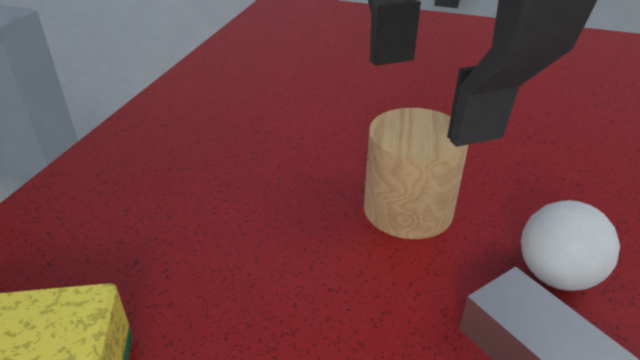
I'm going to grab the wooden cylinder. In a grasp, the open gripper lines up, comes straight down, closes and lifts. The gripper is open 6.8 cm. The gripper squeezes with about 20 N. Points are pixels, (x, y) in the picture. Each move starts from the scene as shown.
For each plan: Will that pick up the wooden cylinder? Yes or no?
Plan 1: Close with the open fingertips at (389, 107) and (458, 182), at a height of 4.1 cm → Yes
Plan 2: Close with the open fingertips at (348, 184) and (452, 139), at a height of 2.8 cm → Yes
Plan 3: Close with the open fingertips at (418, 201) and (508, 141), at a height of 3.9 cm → No
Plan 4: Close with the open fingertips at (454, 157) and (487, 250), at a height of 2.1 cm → No
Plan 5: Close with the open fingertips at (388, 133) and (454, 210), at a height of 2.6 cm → Yes
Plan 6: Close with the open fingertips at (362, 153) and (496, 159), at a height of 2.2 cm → Yes
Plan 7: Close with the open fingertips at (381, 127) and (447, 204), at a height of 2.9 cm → Yes
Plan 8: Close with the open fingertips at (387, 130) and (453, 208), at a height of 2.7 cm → Yes
